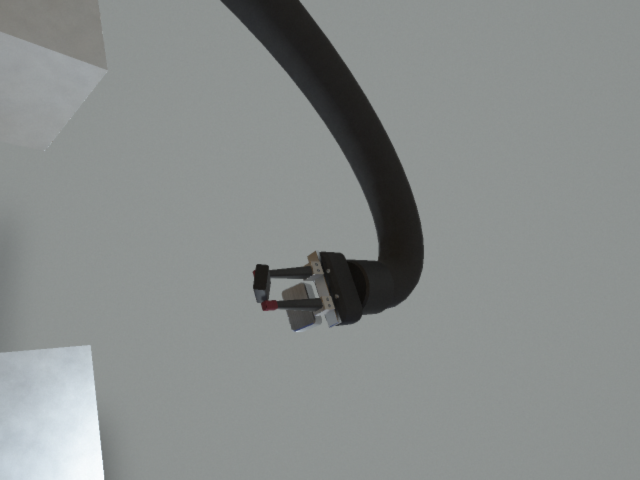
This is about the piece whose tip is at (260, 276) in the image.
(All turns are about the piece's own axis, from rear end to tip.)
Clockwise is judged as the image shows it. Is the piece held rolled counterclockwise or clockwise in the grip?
clockwise

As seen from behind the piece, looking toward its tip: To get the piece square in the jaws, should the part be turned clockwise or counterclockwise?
clockwise

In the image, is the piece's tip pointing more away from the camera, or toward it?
toward
